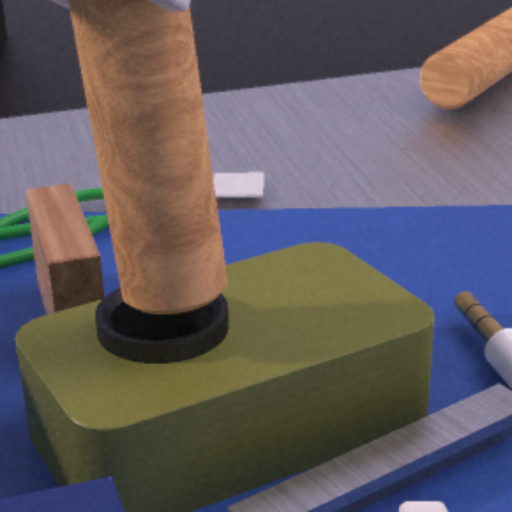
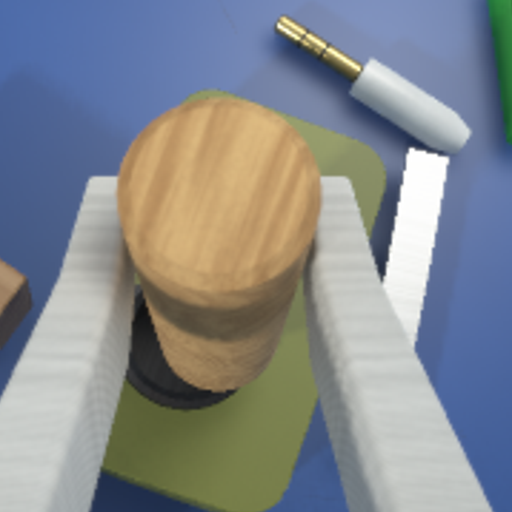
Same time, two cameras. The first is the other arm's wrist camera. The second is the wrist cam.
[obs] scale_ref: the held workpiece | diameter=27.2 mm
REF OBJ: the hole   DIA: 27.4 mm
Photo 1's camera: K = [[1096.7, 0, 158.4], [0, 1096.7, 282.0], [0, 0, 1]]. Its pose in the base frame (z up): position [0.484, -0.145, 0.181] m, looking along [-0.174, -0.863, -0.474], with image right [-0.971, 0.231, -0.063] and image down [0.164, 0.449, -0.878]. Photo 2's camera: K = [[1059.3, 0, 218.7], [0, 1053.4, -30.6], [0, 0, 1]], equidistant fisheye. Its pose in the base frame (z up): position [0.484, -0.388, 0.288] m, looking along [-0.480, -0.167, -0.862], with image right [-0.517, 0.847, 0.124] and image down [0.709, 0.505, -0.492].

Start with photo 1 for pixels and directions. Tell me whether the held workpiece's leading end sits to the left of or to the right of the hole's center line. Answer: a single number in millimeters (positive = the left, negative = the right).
-4.0
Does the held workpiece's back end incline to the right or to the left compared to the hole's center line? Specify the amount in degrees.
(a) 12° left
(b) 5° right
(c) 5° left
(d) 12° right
c
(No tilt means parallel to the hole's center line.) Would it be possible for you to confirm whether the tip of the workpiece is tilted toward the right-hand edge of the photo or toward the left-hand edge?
It is tilted toward the right-hand edge.
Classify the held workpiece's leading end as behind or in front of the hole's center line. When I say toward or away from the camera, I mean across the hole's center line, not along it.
in front
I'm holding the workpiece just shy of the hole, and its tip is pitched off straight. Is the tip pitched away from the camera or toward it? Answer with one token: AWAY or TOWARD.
TOWARD
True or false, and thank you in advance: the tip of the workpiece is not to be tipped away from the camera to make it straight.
False
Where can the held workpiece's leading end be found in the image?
(175, 294)
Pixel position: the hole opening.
(161, 309)
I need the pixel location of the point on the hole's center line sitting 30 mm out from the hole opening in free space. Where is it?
(154, 205)
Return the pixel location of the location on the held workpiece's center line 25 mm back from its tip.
(161, 202)
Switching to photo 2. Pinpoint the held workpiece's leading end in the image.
(219, 334)
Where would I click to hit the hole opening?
(188, 336)
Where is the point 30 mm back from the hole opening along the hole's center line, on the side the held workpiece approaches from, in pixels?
(201, 312)
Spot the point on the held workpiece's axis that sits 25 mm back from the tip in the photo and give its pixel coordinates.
(219, 314)
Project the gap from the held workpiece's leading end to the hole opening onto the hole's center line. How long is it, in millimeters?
7.1 mm
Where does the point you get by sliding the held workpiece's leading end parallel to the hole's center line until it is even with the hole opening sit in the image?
(215, 339)
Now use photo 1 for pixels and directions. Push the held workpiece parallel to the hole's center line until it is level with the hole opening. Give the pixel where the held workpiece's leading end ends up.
(177, 318)
